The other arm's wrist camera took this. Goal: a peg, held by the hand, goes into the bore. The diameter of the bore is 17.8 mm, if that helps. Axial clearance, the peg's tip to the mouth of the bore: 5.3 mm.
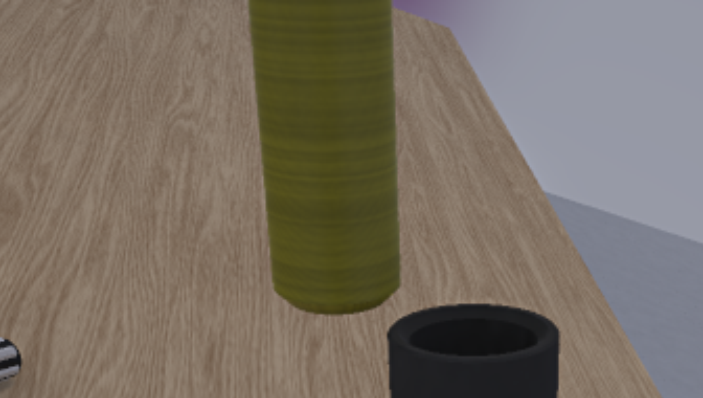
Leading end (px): (338, 298)
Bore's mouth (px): (473, 329)
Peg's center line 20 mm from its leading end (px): (329, 143)
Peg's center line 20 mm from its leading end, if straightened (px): (328, 142)
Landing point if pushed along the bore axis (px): (340, 336)
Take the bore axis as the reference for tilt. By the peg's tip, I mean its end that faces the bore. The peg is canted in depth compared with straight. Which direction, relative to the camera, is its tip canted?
Away from the camera
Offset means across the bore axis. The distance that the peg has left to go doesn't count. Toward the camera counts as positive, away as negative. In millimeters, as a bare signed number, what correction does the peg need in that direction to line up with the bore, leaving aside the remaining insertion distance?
-2
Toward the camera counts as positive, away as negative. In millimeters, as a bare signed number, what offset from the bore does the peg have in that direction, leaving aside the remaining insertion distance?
2
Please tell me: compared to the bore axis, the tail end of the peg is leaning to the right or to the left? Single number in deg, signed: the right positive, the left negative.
0.2
